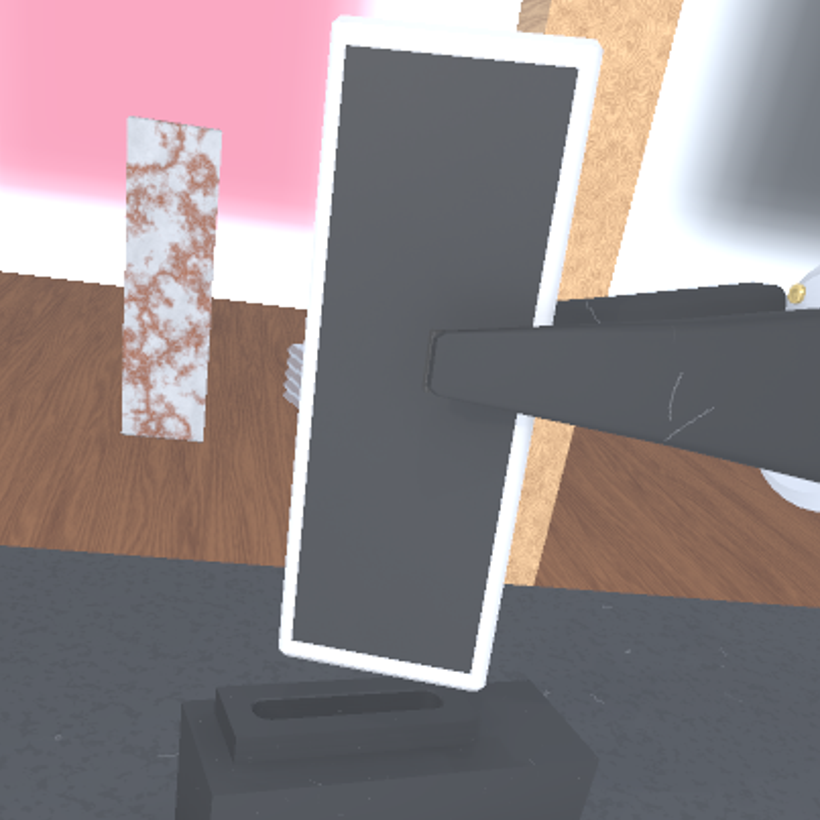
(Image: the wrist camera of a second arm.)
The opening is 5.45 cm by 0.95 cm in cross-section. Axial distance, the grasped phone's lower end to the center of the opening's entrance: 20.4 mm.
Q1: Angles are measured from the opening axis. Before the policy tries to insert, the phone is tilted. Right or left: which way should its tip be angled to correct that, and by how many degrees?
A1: Left, 2 degrees
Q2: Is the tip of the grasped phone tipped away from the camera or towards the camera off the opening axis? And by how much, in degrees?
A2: 5° towards
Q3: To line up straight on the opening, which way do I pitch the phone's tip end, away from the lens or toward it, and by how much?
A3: Away from the lens, 5°
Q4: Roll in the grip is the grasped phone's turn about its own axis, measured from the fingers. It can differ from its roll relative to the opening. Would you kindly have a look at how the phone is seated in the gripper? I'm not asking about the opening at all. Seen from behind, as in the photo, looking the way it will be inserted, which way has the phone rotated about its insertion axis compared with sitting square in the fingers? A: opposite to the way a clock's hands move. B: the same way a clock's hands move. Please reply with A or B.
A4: B
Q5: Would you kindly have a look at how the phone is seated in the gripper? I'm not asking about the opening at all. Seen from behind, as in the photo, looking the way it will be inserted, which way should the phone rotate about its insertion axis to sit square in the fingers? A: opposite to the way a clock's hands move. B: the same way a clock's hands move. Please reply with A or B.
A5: A
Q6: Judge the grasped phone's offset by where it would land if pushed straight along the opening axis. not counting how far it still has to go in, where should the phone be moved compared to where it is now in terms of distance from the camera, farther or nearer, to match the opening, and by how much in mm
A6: farther, 14.3 mm
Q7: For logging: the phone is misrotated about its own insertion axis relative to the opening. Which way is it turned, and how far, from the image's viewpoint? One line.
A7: clockwise 31 degrees
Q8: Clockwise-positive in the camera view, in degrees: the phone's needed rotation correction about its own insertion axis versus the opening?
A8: -31°
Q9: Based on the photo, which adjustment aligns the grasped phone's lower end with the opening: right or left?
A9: left
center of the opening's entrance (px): (350, 703)
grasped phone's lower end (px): (380, 669)
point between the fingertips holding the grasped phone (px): (404, 351)
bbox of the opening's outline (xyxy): [252, 689, 442, 718]
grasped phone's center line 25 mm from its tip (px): (392, 575)
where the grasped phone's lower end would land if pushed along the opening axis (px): (368, 736)
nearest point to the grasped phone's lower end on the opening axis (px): (361, 638)
